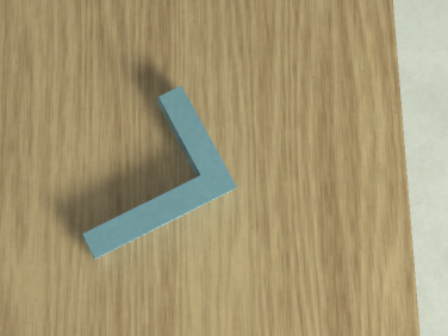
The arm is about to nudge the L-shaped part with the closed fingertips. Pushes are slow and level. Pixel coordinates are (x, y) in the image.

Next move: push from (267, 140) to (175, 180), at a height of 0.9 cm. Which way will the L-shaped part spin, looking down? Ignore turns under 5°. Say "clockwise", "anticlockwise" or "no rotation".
no rotation
